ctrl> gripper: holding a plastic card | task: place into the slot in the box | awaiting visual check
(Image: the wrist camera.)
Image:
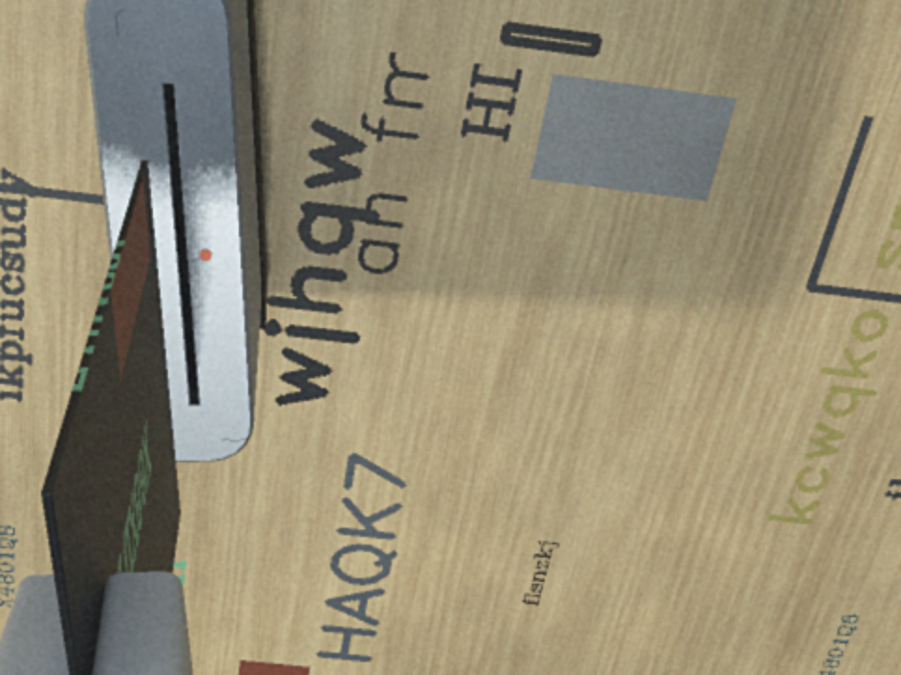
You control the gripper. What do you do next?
It's lined up and straight, so guide it straight in.
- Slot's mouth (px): (182, 255)
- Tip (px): (162, 349)
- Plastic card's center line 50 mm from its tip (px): (126, 538)
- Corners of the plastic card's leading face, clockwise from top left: (142, 170), (149, 170), (180, 504), (174, 504)
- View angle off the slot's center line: 21°
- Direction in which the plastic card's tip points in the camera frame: [-0.01, -0.54, 0.84]
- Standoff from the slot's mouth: 36.4 mm
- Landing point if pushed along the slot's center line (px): (180, 255)
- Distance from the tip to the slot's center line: 0.3 mm
